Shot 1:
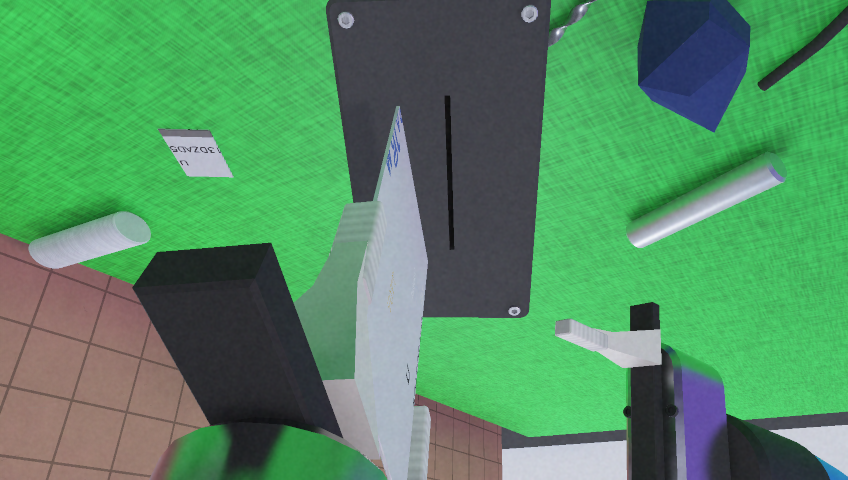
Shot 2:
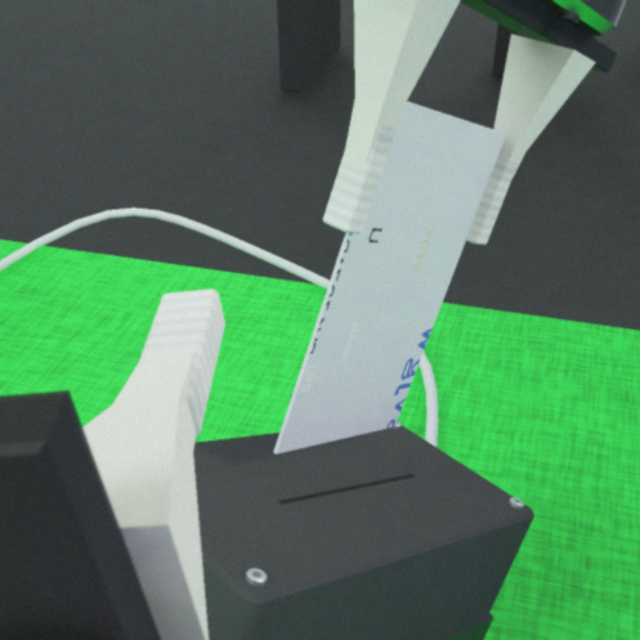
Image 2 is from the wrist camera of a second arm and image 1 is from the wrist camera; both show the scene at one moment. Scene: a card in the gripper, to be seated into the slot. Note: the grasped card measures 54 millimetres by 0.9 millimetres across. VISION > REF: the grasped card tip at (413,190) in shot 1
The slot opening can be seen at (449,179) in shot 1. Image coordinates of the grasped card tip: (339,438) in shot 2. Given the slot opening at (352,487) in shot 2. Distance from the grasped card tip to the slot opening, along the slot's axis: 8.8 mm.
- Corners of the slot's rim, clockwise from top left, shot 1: (444,98), (450,98), (454,248), (449,248)
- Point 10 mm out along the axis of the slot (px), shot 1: (448,196)
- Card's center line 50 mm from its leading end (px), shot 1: (396,304)
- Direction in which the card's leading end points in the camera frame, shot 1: [0.06, -0.59, 0.80]
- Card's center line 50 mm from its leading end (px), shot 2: (402,262)
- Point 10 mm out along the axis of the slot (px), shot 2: (365,454)
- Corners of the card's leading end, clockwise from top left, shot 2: (277,452), (389,426), (392,427), (279,453)
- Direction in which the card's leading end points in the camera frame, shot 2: [-0.29, 0.89, 0.34]
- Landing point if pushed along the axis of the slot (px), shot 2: (329,467)
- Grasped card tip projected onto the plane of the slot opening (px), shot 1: (415,175)

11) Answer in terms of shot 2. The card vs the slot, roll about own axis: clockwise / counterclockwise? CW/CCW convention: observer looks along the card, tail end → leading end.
Counterclockwise

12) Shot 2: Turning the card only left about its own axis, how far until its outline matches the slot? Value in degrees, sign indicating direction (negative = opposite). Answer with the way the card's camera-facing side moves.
5.5

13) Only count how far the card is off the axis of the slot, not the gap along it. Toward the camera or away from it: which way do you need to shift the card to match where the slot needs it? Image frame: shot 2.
Toward

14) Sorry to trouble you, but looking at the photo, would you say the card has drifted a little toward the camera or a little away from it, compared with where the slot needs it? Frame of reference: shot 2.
away
